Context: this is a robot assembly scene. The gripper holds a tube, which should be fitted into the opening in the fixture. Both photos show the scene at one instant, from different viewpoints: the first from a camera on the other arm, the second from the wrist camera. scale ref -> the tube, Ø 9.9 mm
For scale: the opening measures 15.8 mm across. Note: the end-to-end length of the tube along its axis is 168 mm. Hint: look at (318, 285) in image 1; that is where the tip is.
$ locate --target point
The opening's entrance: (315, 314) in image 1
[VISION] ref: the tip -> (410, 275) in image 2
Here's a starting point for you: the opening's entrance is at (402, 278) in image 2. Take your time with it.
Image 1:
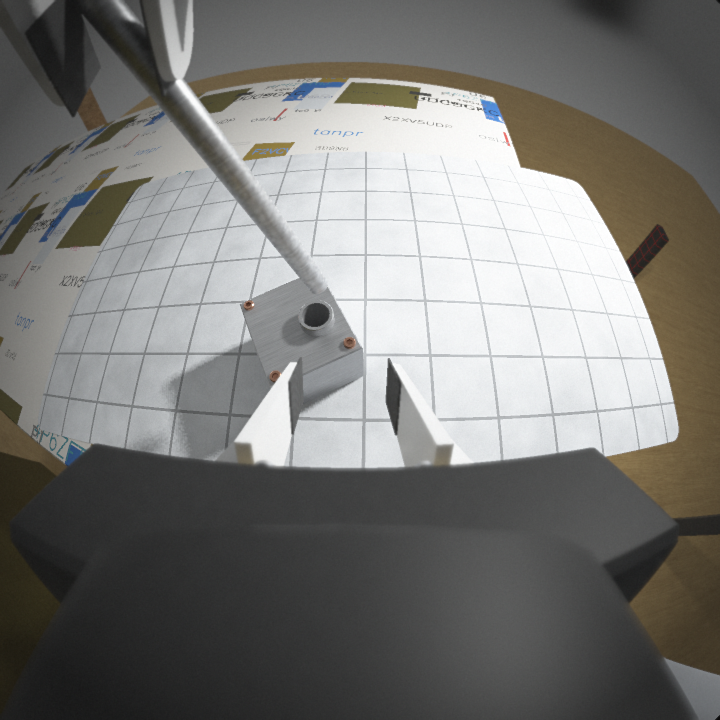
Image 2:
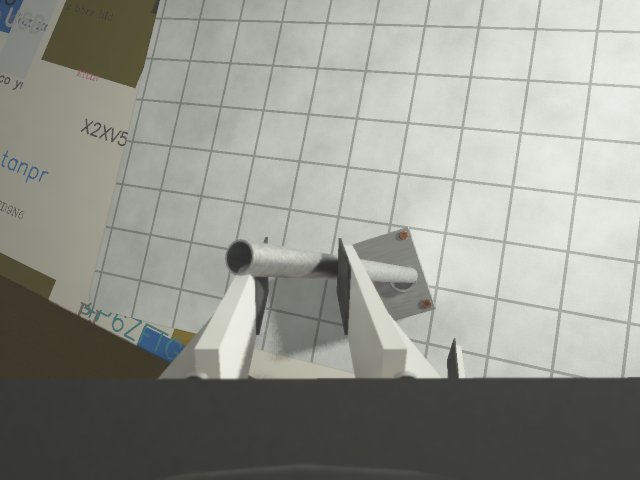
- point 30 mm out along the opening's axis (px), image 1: (307, 281)
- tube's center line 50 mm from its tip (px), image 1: (267, 217)
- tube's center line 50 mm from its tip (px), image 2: (384, 272)
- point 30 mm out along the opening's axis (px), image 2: (402, 277)
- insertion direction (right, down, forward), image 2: [0.22, 0.13, 0.97]
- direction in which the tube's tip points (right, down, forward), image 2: [0.48, 0.11, 0.87]
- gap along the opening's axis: 23.9 mm
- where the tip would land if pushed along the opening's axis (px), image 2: (409, 276)
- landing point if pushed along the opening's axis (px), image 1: (324, 311)

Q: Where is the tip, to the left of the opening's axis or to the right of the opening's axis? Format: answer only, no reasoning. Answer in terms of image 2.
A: right

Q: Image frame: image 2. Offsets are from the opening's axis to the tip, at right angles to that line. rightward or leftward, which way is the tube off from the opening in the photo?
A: rightward

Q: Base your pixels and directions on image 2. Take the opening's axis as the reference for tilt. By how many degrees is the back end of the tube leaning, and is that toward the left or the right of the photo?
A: 16°, toward the left.

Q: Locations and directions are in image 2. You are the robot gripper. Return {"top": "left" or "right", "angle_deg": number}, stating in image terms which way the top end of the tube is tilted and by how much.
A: {"top": "left", "angle_deg": 16}

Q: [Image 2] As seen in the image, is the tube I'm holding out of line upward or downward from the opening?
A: upward

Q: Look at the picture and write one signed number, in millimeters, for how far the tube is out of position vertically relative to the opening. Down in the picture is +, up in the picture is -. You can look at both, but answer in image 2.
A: -1.3 mm
